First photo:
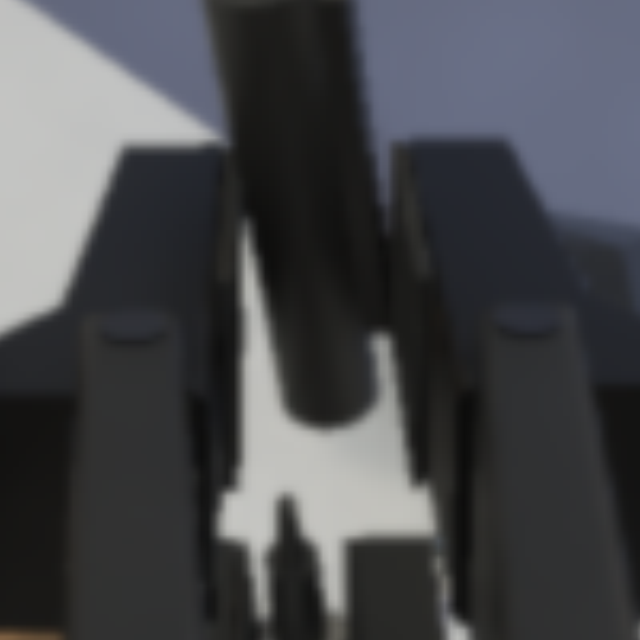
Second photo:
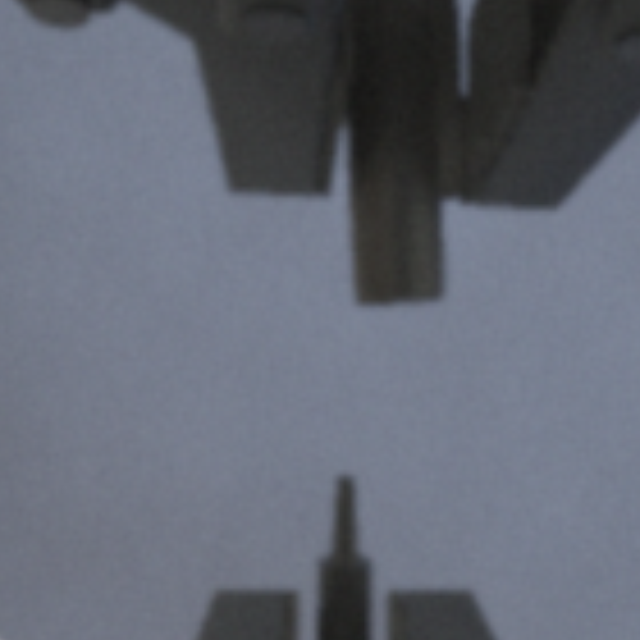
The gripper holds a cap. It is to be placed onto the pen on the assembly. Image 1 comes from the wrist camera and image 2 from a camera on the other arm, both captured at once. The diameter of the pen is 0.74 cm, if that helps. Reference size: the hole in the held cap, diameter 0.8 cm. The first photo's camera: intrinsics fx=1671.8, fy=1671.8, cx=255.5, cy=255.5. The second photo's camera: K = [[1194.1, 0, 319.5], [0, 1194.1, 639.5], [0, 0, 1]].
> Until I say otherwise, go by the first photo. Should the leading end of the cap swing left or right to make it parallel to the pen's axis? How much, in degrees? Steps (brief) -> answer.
Leading end at x=330, y=394
30 mm back along its center line: x=292, y=167
If it were straight, that would be at x=315, y=171
The difference has a component of 22.1 px left
At about 11.19 px/mm, that's 22.1 / 11.19 = 2.0 mm
Its back end leans asin(2.0 / 30) = 4° that way, so its leading end points right
So: Left, 4 degrees
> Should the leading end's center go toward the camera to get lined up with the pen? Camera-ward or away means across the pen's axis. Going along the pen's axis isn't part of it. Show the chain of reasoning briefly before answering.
The first photo: leading end at x=330, y=394, pen at x=286, y=501
The second photo: leading end at x=400, y=301, pen at x=345, y=476
Let g be the gap along the axis, d the offset away from the first photo's camera, and s the offset to the right in the first photo
s ≈ 5.7 mm
In the first photo it looks 10.2 mm out along the axis: 0.62 g + 0.79 d - 0.02 s = 10.2
In the second photo it looks 19.2 mm out along the axis: 0.98 g + 0.22 d + 0.02 s = 19.2
Solving: g = 20.1 mm, d = -2.7 mm
So: No
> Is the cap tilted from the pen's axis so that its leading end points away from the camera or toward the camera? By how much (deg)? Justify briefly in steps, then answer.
Leading end at x=330, y=394
30 mm back along its center line: x=292, y=167
If it were straight, that would be at x=315, y=171
The difference has a component of 6.0 px away from the camera
At about 7.3 px/mm, that's 6.0 / 7.3 = 0.8 mm
Its back end leans asin(0.8 / 30) = 2° that way, so its leading end points toward the camera
So: Toward, 2 degrees
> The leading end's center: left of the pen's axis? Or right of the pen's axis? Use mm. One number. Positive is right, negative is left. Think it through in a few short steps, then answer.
Leading end at x=330, y=394, pen at x=286, y=501
Gap along the axis ≈ 20.1 mm
Pushed straight on, it lands at x=339, y=516
Its miss has a component of 51.3 px right
Scale that way ≈ 9.06 px/mm
Offset = 51.3 / 9.06 = 5.7 mm
So: 5.7
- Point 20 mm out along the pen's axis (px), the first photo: x=273, y=380
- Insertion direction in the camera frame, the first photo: [0.08, 0.72, 0.69]
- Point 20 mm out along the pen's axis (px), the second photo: x=346, y=301
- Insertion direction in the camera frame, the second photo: [0.00, 0.94, 0.35]
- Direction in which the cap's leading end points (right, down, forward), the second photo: [0.07, 0.94, 0.33]
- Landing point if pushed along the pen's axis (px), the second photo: x=396, y=480
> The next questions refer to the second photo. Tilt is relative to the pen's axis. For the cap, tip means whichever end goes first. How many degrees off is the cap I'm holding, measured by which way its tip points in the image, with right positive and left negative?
4°
